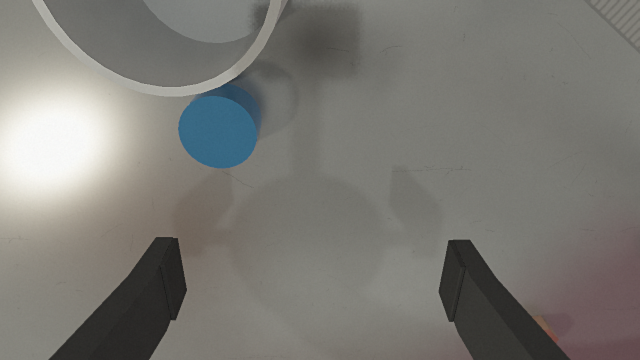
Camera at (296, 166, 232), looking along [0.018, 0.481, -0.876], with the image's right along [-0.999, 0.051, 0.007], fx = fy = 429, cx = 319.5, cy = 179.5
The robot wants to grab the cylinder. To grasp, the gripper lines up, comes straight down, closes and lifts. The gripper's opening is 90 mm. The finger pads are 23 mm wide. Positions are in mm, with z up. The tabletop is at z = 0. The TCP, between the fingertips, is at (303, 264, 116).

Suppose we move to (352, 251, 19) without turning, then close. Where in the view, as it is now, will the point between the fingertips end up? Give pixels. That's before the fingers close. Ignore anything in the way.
(220, 131)

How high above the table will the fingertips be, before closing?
19 mm

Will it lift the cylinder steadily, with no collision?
Yes
